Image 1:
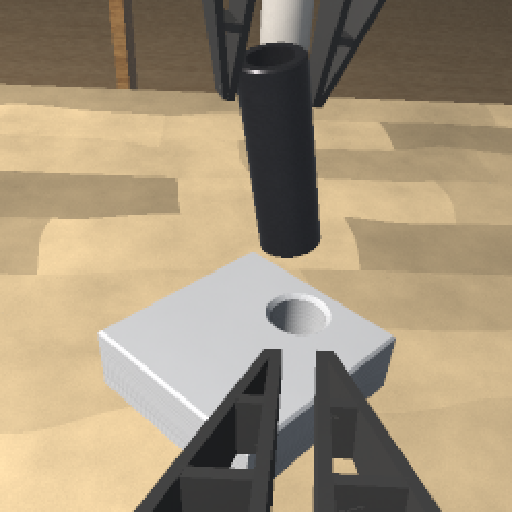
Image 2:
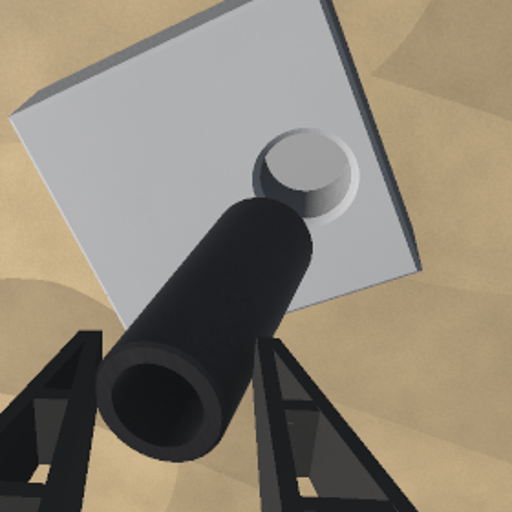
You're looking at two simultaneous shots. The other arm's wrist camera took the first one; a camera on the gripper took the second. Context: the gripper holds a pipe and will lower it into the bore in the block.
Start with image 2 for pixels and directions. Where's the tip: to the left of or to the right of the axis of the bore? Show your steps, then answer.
Tip at (262, 245), bore at (304, 179)
Gap along the axis ≈ 39.5 mm
Pushed straight in, it lands at (272, 183)
Its miss has a component of 32.3 px to the left
Scale that way ≈ 3.77 px/mm
Offset = 32.3 / 3.77 = 8.6 mm
So: Left
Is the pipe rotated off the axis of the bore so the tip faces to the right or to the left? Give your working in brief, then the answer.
Tip at (262, 245)
50 mm back along its center line: (191, 353)
If it were straight, that would be at (243, 366)
The difference has a component of 52.7 px to the left
At about 5.67 px/mm, that's 52.7 / 5.67 = 9.3 mm
Its rear end leans asin(9.3 / 50) = 11° that way, so its tip points to the right
So: Right
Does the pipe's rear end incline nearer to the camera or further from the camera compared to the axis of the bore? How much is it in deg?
1° nearer
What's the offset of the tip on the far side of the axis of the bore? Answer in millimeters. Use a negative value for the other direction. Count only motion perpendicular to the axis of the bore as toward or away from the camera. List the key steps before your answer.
Image 2: tip at (262, 245), bore at (304, 179)
Image 1: tip at (290, 239), bore at (298, 313)
Let g be the gap along the axis, d the offset away from image 2's camera, and s the offset to the right in image 2
s ≈ -8.6 mm
In image 2 it looks 15.0 mm out along the axis: 0.35 g + 0.93 d + 0.05 s = 15.0
In image 1 it looks 27.4 mm out along the axis: 0.78 g - 0.56 d + 0.28 s = 27.4
Solving: g = 39.5 mm, d = 1.7 mm
So: 1.7
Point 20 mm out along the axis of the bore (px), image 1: (303, 275)
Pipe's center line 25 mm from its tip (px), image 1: (283, 180)
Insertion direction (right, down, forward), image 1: [-0.08, 0.74, 0.67]
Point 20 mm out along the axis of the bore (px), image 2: (303, 208)
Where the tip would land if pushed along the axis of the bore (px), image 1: (281, 319)
